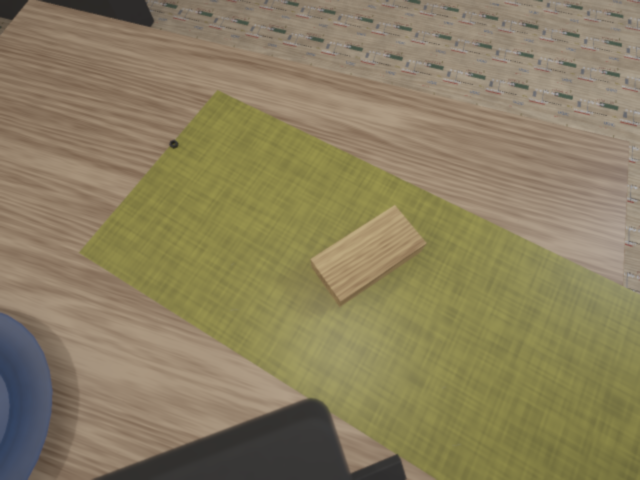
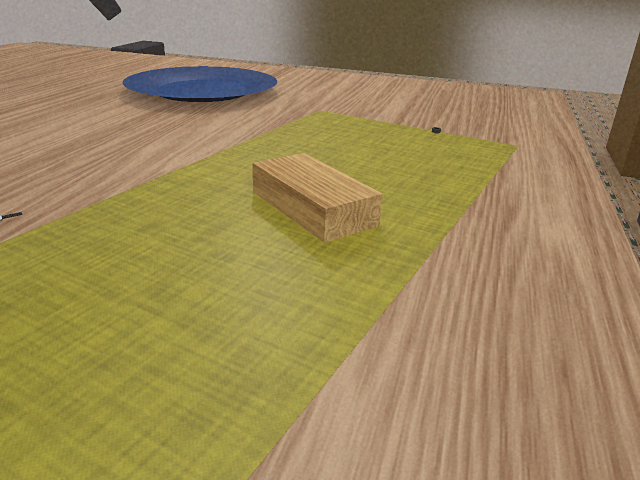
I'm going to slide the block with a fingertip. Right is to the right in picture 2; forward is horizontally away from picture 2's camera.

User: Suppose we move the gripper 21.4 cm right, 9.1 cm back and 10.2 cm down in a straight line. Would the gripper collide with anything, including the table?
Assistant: No
